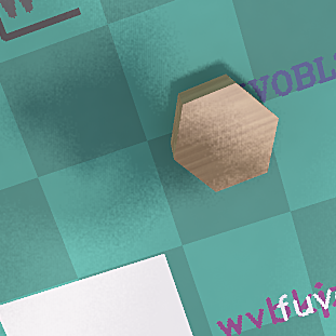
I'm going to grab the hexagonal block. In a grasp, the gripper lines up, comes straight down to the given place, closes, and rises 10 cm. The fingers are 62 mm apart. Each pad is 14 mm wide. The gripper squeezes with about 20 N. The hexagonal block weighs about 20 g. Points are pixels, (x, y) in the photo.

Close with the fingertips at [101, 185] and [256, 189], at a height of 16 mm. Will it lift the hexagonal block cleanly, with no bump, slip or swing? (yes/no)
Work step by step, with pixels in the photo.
Way in: clear.
The fingers overlap it by 15 mm from their tips.
They only catch its edge, so the first finger pushes it aside.
Answer: no
